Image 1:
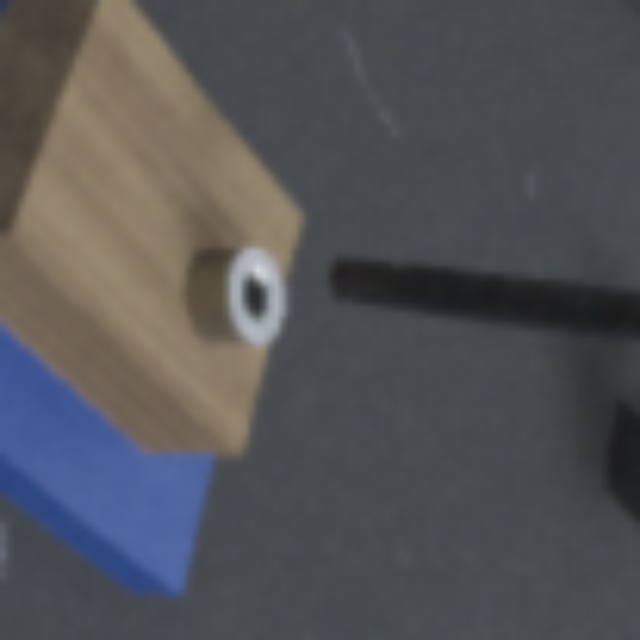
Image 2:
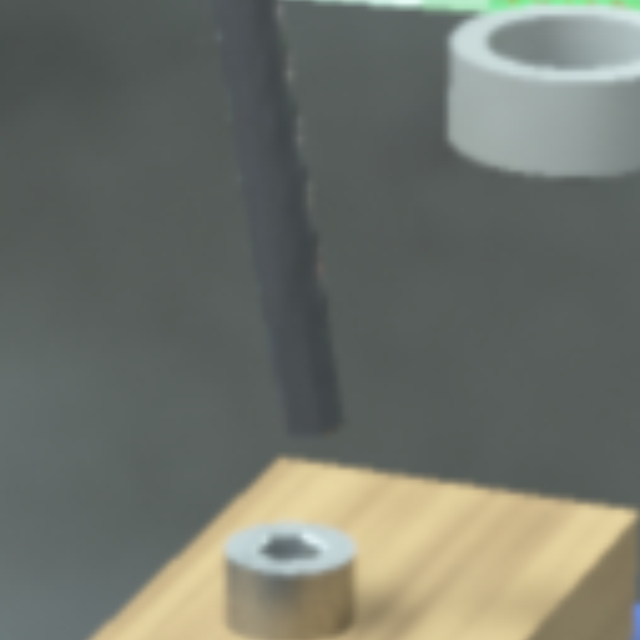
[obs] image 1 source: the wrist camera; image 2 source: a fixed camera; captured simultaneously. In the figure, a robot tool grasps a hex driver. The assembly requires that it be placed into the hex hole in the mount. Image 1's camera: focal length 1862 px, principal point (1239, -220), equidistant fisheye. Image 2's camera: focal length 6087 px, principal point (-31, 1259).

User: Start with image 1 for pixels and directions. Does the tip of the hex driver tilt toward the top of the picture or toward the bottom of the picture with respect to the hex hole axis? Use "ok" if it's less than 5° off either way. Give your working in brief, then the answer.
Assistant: Tip at (340, 277)
30 mm back along its center line: (562, 307)
If it were straight, that would be at (574, 266)
The difference has a component of 40.6 px toward the bottom of the picture
At about 9.34 px/mm, that's 40.6 / 9.34 = 4.3 mm
Its tail end leans asin(4.3 / 30) = 8° that way, so its tip points toward the top of the picture
So: Up
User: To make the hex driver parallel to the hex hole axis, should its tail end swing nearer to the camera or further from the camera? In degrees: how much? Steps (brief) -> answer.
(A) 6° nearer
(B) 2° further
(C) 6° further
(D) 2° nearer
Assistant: If it were straight, the hex driver would be seen about 59° from end-on
It's seen about 53° from end-on
Its tail end leans 59 - 53 = 6° nearer to the camera, so its tip points further from the camera
So: C
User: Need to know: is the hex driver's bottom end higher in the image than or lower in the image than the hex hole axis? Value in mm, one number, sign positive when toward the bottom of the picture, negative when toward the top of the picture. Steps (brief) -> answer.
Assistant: Tip at (340, 277), hex hole at (256, 295)
Gap along the axis ≈ 11.1 mm
Pushed straight in, it lands at (261, 280)
Its miss has a component of 14.7 px toward the top of the picture
Scale that way ≈ 8.69 px/mm
Offset = 14.7 / 8.69 = 1.7 mm
So: -1.7
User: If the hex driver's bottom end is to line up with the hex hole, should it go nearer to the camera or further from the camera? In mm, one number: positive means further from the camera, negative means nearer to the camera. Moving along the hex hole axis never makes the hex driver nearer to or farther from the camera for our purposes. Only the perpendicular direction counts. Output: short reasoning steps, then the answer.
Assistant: Image 1: tip at (340, 277), hex hole at (256, 295)
Image 2: tip at (314, 430), hex hole at (290, 547)
Let g be the gap along the axis, d the offset away from image 1's camera, and s the offset downward in image 1
s ≈ -1.7 mm
In image 1 it looks 9.9 mm out along the axis: 0.83 g + 0.56 d = 9.9
In image 2 it looks 9.9 mm out along the axis: 0.92 g - 0.38 d - 0.08 s = 9.9
Solving: g = 11.1 mm, d = 1.2 mm
So: -1.2
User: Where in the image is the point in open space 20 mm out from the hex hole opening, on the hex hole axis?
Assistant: (402, 290)
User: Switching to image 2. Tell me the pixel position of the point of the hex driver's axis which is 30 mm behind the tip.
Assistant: (259, 84)
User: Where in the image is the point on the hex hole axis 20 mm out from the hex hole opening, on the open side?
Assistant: (292, 326)
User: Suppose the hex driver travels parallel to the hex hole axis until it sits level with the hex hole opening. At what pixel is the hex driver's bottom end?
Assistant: (312, 551)
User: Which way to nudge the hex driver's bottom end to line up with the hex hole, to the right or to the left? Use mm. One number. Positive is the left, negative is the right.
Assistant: +1.9
